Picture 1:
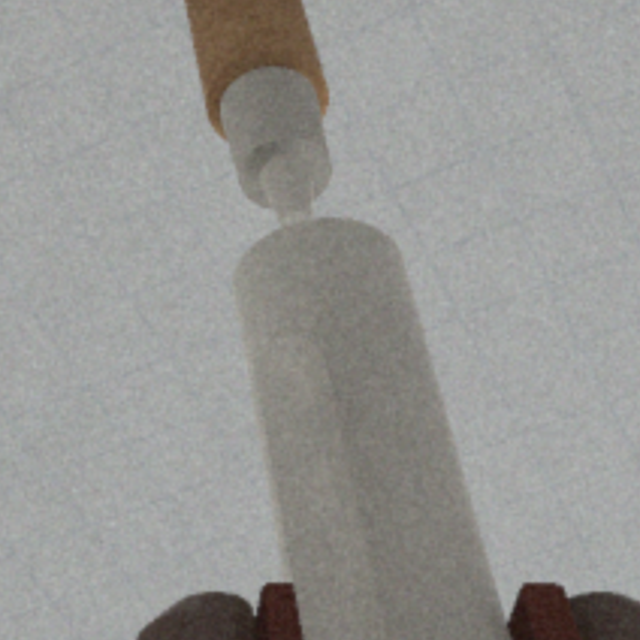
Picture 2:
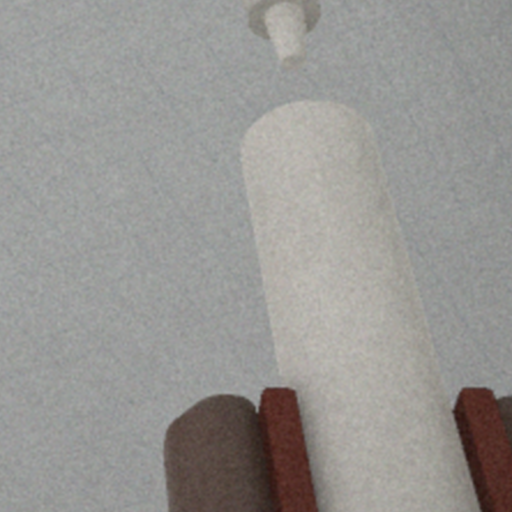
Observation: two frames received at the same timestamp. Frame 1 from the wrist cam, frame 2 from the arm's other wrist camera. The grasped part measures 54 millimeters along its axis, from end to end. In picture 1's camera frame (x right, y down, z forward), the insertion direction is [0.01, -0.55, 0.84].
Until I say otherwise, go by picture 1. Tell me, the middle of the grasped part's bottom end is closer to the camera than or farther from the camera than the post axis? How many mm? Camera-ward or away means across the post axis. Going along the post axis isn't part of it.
2 mm closer

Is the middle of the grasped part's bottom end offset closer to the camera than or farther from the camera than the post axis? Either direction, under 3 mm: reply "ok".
ok

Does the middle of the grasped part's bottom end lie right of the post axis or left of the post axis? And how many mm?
0 mm

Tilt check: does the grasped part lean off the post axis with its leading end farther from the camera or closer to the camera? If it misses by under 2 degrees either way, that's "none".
closer

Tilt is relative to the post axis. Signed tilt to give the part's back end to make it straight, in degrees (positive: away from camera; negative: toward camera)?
-6°
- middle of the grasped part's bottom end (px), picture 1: (317, 275)
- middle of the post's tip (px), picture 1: (297, 223)
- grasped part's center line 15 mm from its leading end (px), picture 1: (359, 458)
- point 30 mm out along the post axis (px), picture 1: (380, 559)
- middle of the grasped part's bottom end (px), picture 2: (306, 144)
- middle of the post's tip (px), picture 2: (293, 62)
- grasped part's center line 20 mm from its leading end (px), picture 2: (350, 337)
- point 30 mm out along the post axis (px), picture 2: (358, 365)
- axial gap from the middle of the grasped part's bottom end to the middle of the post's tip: 8 mm
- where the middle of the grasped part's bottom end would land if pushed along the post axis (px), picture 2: (292, 76)
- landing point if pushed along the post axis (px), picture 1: (299, 202)
